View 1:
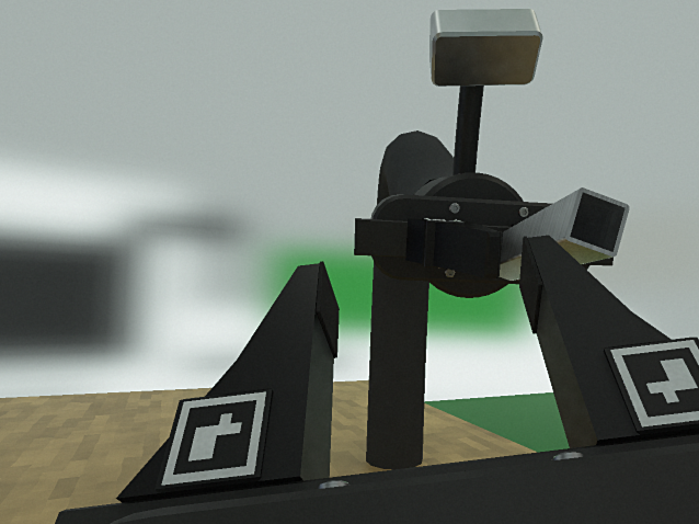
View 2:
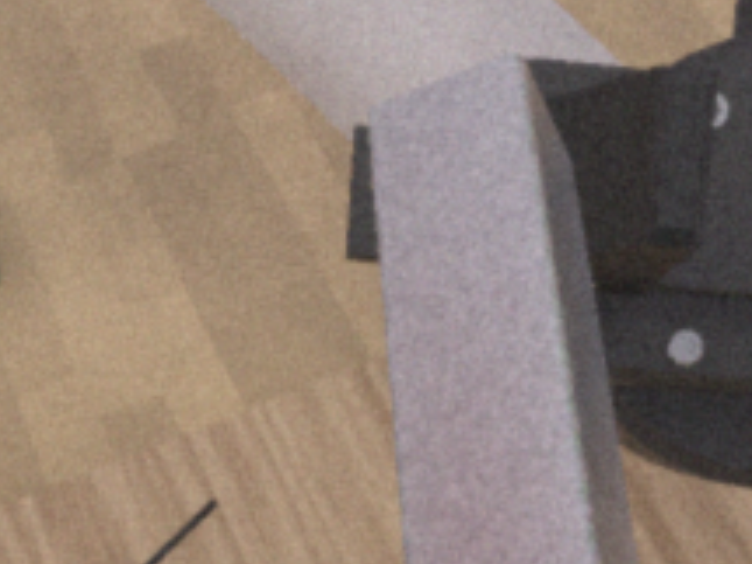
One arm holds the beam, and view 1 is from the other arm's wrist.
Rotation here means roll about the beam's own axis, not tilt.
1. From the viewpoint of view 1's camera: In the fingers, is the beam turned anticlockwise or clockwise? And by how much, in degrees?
17° clockwise
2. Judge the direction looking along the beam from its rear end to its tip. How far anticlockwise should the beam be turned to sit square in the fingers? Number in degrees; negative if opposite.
-17
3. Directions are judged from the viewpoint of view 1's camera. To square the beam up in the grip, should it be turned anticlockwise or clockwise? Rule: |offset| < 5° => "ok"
Anticlockwise
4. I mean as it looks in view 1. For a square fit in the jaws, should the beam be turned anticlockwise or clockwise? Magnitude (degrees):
17° anticlockwise
